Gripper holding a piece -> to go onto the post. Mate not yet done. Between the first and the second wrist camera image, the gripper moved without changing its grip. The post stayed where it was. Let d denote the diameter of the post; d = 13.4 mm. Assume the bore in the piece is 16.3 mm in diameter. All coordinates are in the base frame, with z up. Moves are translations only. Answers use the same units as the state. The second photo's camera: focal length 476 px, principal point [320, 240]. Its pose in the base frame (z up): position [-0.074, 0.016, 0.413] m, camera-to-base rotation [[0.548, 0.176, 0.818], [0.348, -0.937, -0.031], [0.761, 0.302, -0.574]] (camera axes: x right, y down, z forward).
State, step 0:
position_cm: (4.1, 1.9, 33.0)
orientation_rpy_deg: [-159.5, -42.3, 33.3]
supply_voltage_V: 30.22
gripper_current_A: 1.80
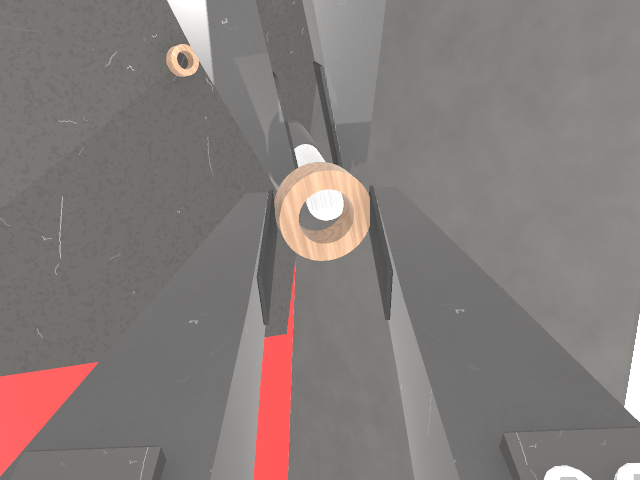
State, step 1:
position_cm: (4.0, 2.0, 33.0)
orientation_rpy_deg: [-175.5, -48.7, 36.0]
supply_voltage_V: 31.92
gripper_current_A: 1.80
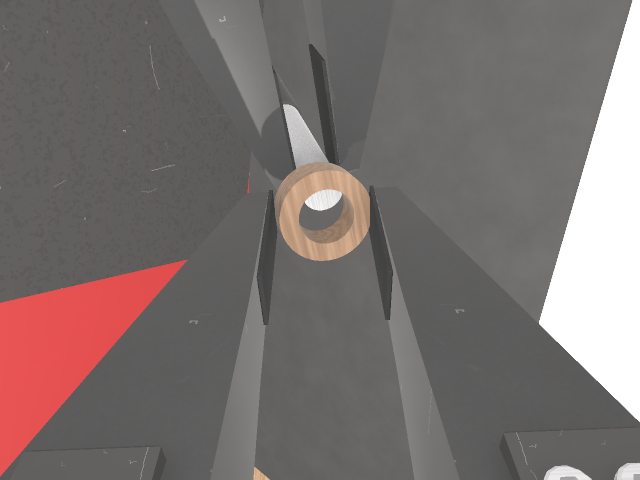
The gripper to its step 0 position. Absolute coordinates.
(4.1, 1.9, 33.0)
